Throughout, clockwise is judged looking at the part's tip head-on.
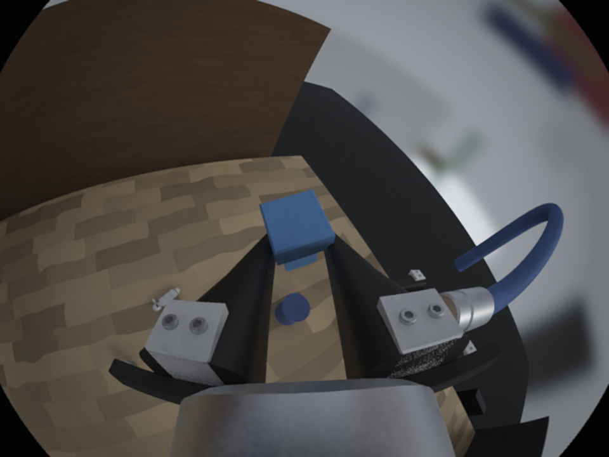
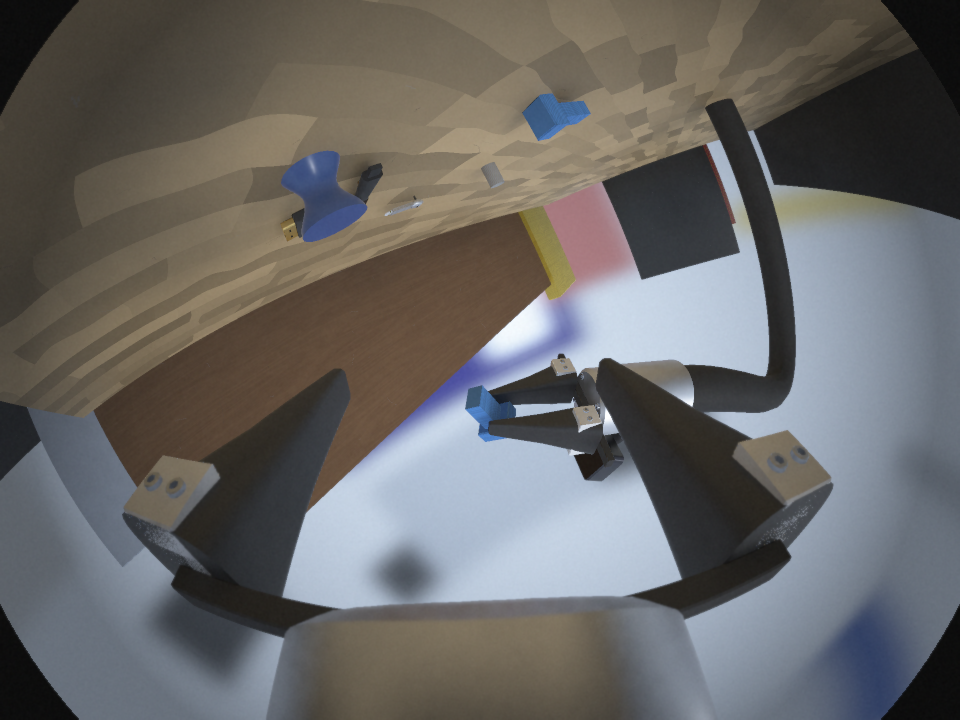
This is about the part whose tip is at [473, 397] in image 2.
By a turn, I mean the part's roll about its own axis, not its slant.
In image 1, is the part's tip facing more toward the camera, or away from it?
away

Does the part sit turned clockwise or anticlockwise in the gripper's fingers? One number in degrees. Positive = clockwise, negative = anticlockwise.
17

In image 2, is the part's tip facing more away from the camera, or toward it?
toward

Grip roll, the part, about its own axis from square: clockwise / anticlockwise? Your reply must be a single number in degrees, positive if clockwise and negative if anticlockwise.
17
